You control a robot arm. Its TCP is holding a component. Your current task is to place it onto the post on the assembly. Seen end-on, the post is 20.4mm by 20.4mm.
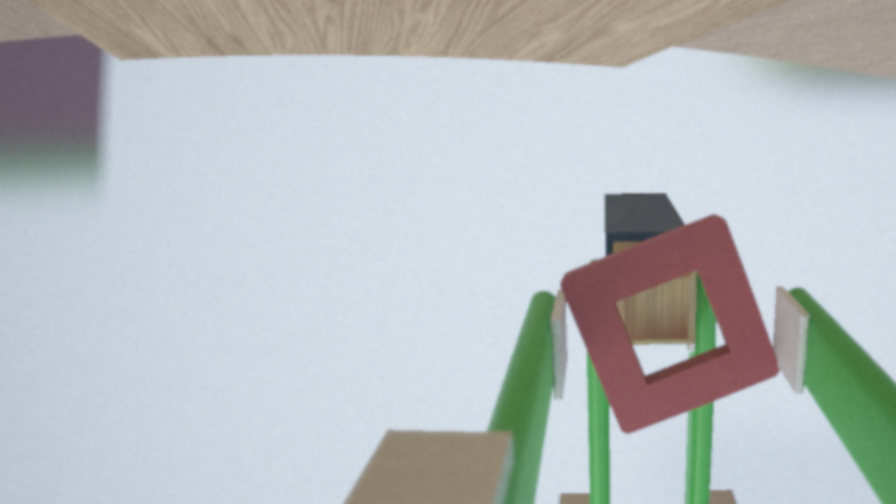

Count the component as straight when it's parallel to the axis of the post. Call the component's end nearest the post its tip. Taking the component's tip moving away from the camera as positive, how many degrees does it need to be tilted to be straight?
-6°
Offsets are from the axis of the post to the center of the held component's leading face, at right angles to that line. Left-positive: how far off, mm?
-2 mm
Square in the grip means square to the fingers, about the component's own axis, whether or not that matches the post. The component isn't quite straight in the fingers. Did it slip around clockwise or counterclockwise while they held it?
It slipped around counterclockwise, 21 degrees.
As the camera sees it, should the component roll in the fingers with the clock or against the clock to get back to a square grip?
with the clock
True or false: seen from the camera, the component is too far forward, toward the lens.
False
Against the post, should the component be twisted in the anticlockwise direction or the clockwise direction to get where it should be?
clockwise
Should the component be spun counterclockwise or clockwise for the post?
Clockwise
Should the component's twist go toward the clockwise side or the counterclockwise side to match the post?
clockwise
